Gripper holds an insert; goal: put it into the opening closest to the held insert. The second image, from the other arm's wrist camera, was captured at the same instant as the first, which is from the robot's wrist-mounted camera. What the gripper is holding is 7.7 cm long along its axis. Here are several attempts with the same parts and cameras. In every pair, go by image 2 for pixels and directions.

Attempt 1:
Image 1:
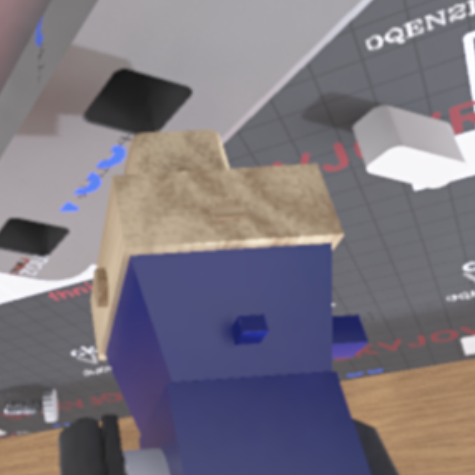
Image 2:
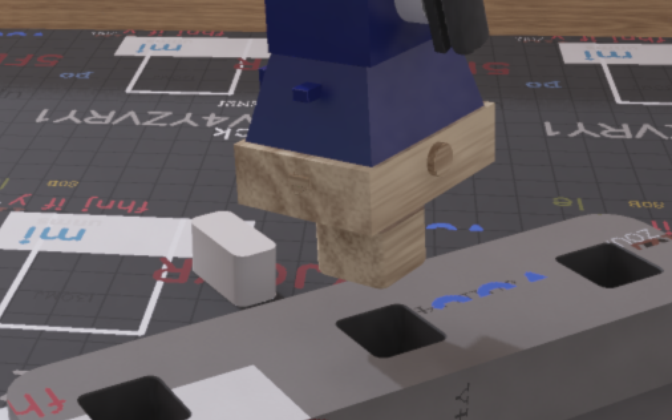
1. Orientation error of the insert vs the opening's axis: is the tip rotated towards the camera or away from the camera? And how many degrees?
2 degrees towards
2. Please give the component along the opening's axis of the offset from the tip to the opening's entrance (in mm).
12.4

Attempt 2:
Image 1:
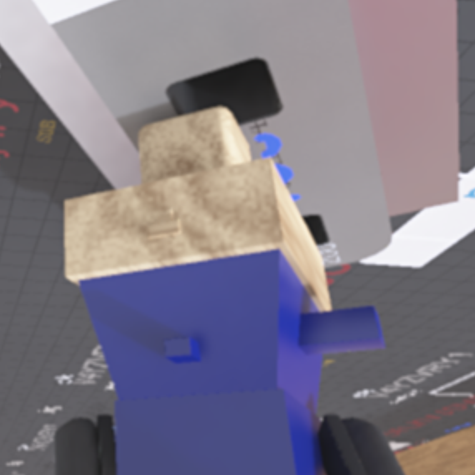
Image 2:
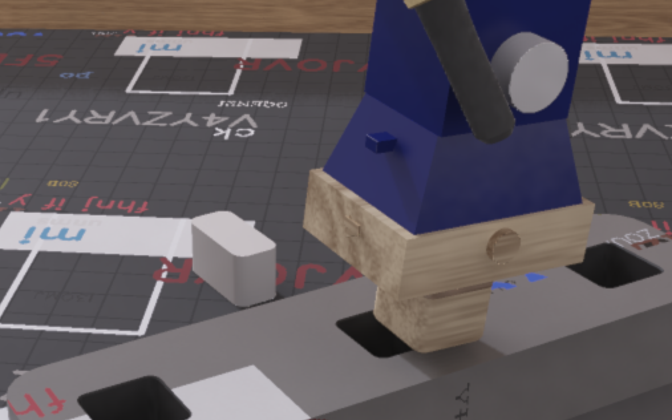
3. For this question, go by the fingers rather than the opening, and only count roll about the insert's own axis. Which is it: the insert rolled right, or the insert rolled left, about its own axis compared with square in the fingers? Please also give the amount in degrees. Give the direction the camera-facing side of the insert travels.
29 degrees right
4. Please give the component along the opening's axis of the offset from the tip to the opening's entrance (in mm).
3.1

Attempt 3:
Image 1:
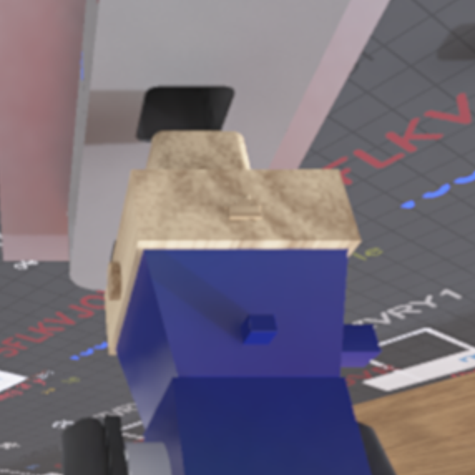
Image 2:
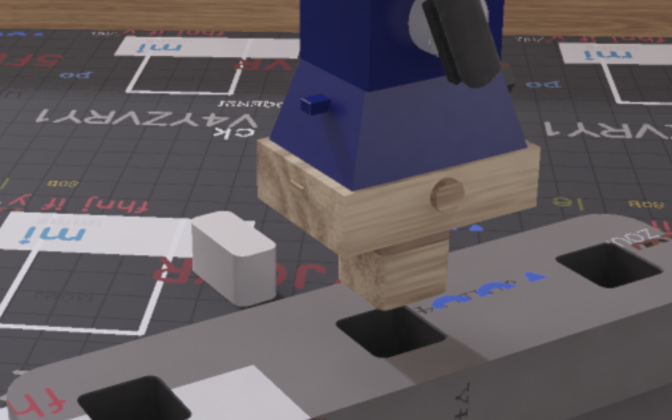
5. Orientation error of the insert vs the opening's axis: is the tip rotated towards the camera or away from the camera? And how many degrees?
0 degrees
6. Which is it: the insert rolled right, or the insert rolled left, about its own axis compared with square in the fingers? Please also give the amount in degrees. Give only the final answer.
0 degrees
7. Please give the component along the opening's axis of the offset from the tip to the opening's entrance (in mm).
10.0

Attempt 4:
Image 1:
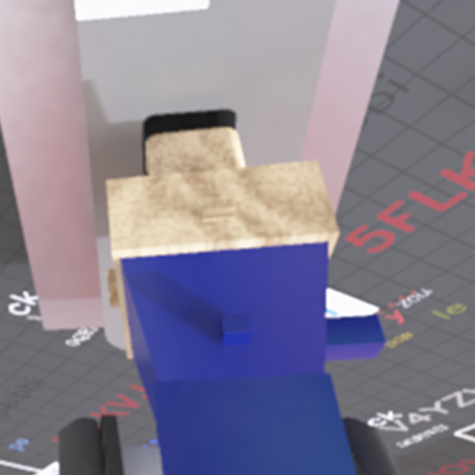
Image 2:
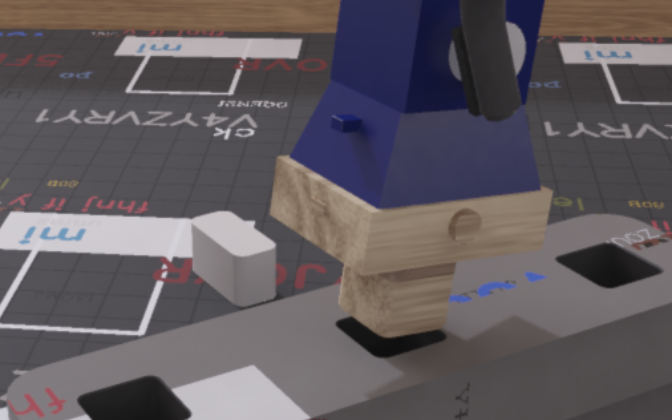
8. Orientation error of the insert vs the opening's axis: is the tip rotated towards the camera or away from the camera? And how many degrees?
5 degrees towards
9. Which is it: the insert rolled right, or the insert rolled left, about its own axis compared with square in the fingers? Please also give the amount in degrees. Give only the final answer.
10 degrees right
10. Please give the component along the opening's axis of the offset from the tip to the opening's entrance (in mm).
3.1

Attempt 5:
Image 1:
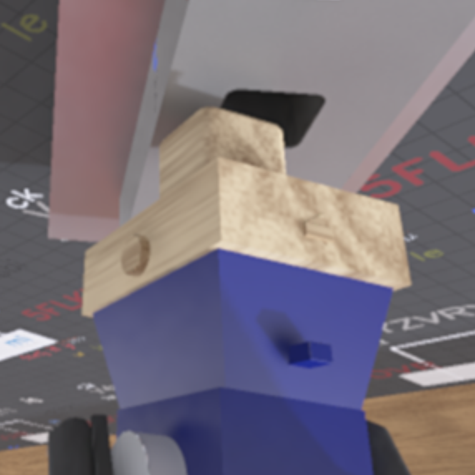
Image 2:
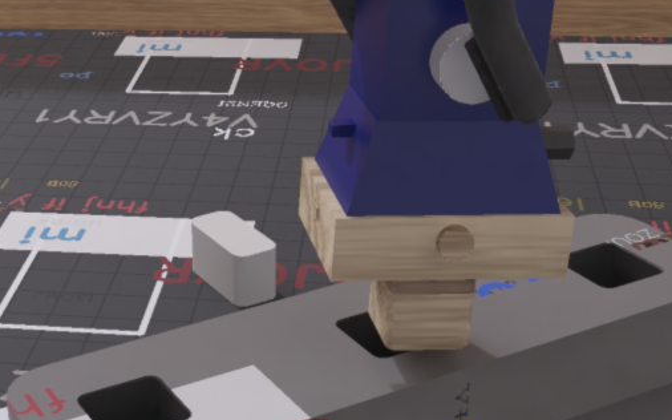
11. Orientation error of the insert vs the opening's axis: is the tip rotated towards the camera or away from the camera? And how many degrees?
3 degrees towards
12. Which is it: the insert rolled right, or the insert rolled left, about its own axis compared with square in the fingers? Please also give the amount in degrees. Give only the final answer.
20 degrees left
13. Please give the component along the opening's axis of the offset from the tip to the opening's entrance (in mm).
4.0

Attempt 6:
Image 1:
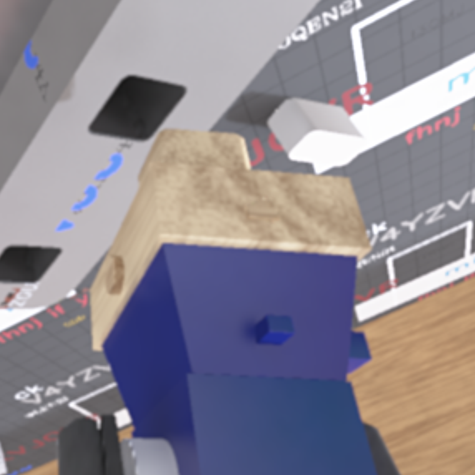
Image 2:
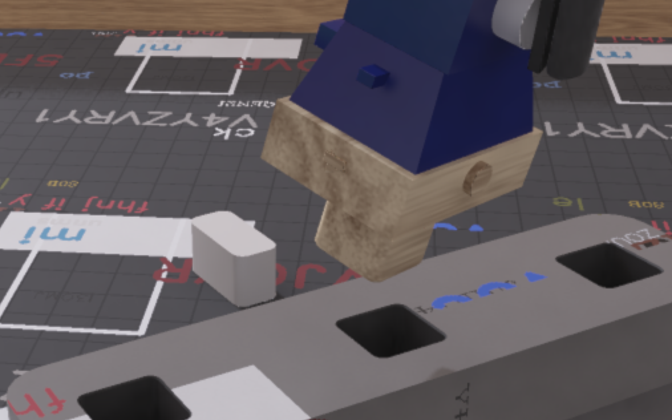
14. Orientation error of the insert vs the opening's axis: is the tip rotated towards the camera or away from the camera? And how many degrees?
3 degrees away
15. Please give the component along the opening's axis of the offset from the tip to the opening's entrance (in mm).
18.6
